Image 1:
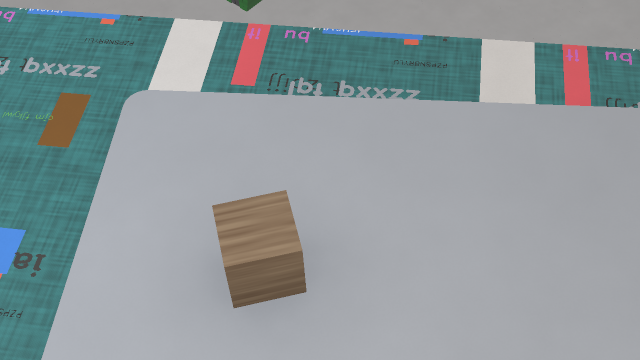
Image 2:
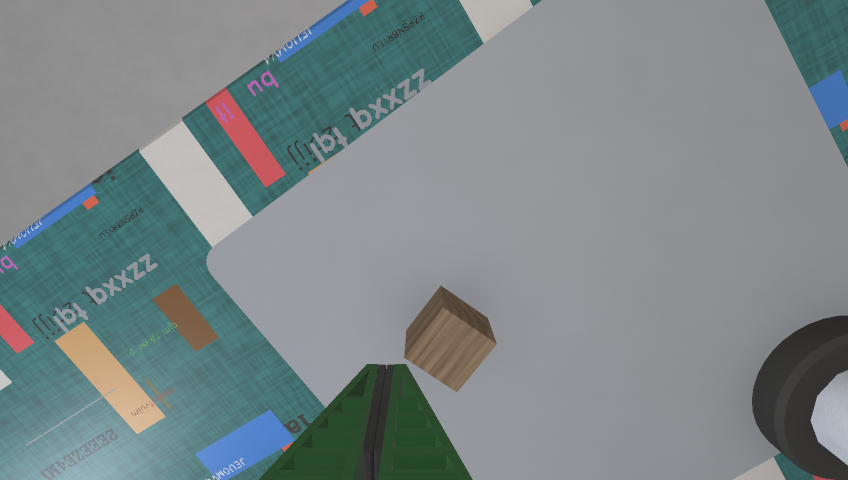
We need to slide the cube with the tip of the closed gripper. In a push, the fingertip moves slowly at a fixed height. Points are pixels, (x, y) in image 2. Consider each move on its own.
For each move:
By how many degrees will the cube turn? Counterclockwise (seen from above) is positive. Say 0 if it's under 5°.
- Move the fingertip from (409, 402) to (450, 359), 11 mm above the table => 33
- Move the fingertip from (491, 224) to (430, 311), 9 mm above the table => 39
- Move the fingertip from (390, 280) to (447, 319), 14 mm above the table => -35
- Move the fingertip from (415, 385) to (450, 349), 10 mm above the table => 36
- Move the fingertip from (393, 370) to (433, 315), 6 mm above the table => -45
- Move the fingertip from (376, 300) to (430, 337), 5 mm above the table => 39
